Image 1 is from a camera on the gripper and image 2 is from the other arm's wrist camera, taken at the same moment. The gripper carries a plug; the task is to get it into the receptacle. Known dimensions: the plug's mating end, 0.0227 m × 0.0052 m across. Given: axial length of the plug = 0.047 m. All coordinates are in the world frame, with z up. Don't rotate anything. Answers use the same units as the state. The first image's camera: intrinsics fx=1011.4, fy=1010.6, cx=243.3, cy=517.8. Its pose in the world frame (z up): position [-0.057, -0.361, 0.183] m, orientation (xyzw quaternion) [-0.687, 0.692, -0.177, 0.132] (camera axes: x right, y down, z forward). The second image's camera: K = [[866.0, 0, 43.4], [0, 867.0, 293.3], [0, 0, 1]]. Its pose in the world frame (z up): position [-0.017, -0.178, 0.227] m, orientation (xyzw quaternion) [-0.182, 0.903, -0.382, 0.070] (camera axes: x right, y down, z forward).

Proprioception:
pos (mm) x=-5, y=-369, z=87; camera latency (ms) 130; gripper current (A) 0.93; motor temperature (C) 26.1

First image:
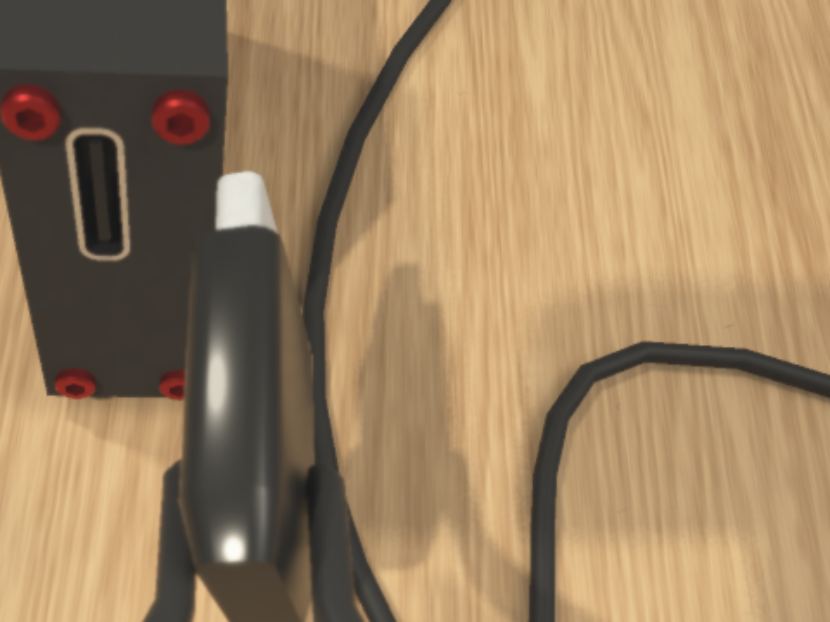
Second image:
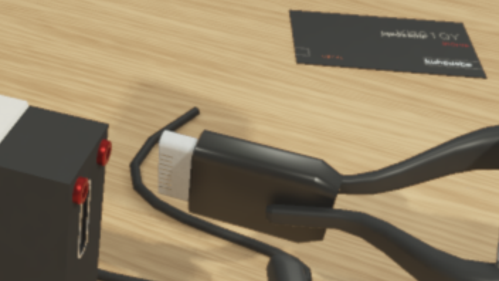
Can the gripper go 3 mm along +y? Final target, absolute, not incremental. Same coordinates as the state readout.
x=-5, y=-366, z=87

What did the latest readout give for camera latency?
130 ms
